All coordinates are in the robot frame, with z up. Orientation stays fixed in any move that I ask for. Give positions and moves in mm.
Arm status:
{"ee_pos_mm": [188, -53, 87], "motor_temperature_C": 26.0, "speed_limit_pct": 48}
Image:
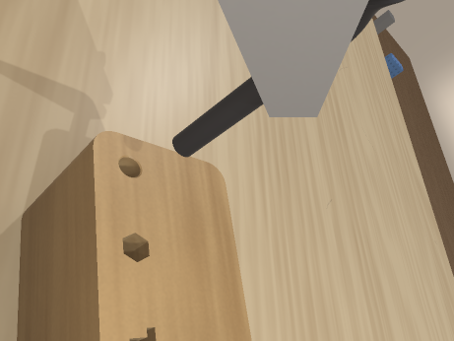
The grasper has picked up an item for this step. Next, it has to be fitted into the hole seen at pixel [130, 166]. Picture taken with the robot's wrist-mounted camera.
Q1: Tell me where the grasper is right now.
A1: [188, -53, 87]
